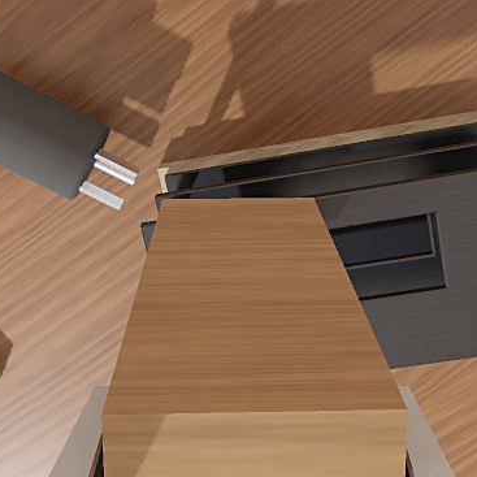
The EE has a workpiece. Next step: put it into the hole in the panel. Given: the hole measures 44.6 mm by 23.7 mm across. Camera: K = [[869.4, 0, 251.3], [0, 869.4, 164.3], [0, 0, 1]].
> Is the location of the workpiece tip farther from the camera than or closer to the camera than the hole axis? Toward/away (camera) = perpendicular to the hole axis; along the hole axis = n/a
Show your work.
Tip at (238,234), hole at (363,263)
Gap along the axis ≈ 7.1 mm
Pushed straight in, it lands at (240,225)
Its miss has a component of 38.4 px closer to the camera
Scale that way ≈ 3.24 px/mm
Offset = 38.4 / 3.24 = 11.9 mm
Answer: closer

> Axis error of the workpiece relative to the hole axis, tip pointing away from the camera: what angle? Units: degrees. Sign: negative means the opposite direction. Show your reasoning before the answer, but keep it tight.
If it were straight, the workpiece would be seen about 22° from end-on
It's seen about 16° from end-on
Its rear end leans 22 - 16 = 6° closer to the camera, so its tip points farther from the camera
Answer: 6

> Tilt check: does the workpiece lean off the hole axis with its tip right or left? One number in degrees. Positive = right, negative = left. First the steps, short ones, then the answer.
Tip at (238,234)
50 mm back along its center line: (242,297)
If it were straight, that would be at (223,316)
The difference has a component of 19.7 px right
At about 4.48 px/mm, that's 19.7 / 4.48 = 4.4 mm
Its rear end leans asin(4.4 / 50) = 5° that way, so its tip points left
Answer: -5

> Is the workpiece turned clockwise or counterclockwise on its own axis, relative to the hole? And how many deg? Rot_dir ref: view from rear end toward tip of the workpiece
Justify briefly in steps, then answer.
Across its tip, its midline runs from (163,235) to (313,234)
Matched to the hole, that would run from (164,249) to (312,220)
So it's rolled about 11° clockwise
Answer: 11 degrees clockwise

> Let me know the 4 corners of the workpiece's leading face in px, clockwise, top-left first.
(162,199), (313,197), (312,269), (164,271)

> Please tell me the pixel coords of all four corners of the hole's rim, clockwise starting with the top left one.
(280,237), (436,213), (446,289), (294,311)

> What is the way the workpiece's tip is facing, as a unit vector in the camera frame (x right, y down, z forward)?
[-0.03, -0.20, 0.98]
